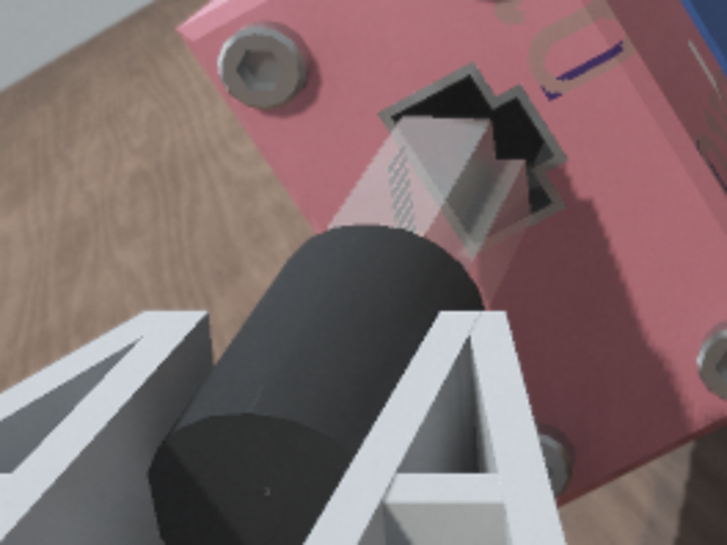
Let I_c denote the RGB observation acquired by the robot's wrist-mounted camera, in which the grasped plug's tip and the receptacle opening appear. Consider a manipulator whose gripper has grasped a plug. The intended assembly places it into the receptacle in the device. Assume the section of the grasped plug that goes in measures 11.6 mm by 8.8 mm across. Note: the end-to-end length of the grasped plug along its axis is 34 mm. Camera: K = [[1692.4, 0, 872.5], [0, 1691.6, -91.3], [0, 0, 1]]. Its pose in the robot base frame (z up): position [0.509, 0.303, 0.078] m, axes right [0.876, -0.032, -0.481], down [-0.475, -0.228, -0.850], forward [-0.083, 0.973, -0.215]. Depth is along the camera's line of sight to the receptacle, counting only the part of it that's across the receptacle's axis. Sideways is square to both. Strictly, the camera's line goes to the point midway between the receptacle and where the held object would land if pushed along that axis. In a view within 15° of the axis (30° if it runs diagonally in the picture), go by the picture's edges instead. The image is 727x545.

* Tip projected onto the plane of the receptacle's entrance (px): x=478, y=147
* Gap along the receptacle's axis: 7 mm
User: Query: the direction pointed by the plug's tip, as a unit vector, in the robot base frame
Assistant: [0.18, 0.98, 0.09]
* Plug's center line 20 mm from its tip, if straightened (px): x=379, y=314
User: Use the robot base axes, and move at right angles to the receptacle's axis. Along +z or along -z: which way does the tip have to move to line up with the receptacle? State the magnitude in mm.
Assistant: 1 mm -z
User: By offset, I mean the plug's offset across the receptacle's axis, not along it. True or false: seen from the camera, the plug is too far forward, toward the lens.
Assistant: True
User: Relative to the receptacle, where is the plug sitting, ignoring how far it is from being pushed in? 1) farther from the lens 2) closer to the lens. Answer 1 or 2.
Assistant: 2
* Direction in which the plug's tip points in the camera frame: [0.08, -0.38, 0.92]
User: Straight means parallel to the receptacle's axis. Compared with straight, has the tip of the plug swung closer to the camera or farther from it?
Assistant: closer
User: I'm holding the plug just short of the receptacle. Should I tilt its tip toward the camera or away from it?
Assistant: Away from the camera.
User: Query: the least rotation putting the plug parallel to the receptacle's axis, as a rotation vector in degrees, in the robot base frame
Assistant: [-5, 0, 8]
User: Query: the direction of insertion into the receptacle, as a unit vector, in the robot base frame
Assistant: [0.04, 1.00, 0.00]
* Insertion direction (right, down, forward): [0.00, -0.24, 0.97]
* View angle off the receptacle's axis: 26°
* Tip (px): x=455, y=185
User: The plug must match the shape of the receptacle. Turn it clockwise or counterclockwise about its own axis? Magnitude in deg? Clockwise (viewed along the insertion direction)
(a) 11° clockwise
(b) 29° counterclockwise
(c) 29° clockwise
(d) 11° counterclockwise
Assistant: b
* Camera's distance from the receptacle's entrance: 13.7 cm
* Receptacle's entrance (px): x=472, y=160
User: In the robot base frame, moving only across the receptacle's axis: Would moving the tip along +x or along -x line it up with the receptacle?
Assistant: -x
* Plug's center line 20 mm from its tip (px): x=358, y=354
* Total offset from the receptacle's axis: 1 mm
